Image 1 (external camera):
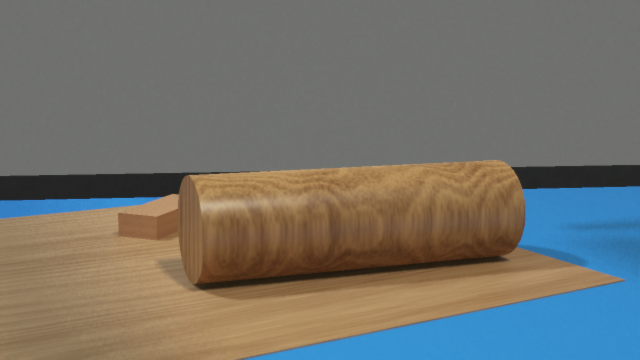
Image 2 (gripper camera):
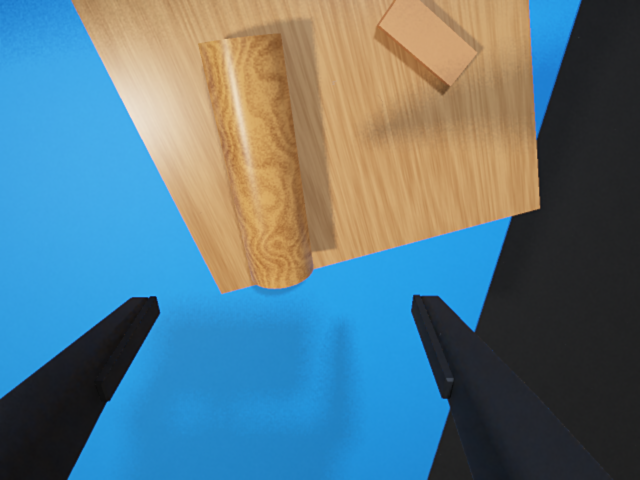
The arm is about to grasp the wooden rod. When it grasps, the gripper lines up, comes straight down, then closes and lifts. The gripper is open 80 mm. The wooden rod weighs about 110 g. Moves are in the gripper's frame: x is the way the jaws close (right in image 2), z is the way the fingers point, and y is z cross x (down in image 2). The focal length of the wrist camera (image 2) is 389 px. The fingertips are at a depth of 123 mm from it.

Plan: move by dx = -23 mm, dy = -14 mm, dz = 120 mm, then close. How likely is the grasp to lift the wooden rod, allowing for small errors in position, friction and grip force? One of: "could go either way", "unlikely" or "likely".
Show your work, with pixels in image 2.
Open fingertips: (189, 159) and (328, 158)
Their height above the table: 19 mm
Way in: clear.
The fingers overlap it by 22 mm from their tips.
Width at the pads: 42 mm
Once gripped, the pads press on it about 5° from head-on.
Weight: about 110 g
Center of mass: (264, 170), 6 mm horizontally from the middle of where it's gripped
The pads can hold that.
Answer: likely
